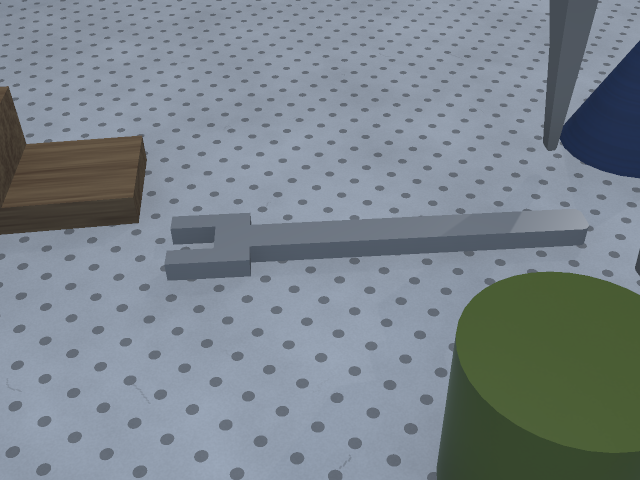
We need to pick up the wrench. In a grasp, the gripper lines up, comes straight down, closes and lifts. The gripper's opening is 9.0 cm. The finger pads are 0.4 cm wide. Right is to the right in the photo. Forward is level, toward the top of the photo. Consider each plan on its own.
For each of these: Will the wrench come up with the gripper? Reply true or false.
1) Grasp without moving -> false
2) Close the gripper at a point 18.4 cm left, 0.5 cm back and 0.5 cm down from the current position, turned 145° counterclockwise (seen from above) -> false
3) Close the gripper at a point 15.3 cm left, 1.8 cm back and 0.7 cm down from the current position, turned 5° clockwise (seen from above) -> true
